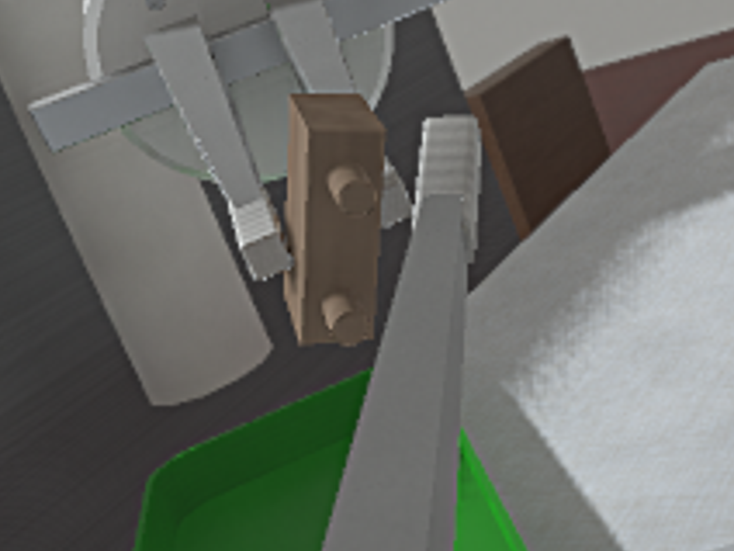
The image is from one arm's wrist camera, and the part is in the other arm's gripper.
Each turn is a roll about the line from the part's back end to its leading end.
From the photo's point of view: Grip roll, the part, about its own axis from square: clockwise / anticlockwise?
clockwise
